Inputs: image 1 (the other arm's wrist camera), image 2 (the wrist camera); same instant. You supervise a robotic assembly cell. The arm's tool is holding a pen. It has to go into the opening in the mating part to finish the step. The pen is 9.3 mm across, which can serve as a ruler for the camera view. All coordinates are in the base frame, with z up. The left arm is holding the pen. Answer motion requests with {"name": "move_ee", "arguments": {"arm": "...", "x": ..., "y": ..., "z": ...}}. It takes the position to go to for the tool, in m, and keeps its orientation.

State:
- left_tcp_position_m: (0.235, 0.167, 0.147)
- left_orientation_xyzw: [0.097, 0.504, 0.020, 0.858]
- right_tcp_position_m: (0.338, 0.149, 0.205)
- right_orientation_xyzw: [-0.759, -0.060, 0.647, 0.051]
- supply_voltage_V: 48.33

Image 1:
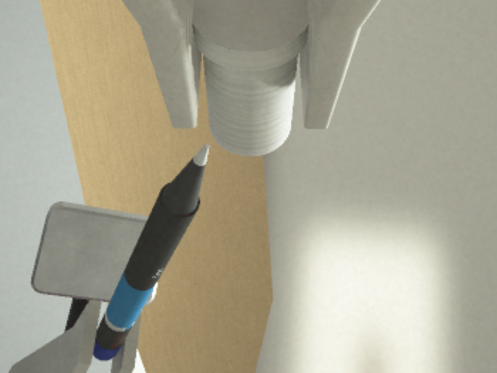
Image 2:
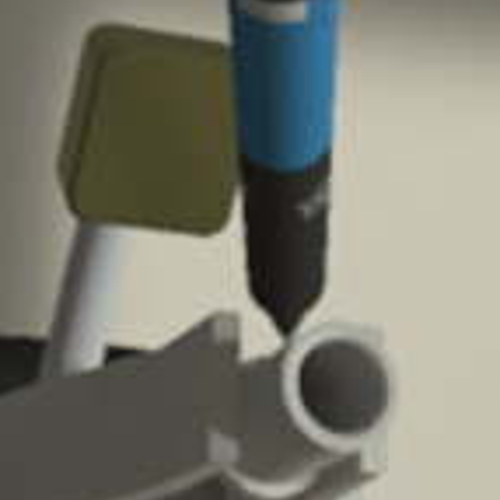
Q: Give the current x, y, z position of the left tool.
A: (0.235, 0.167, 0.147)
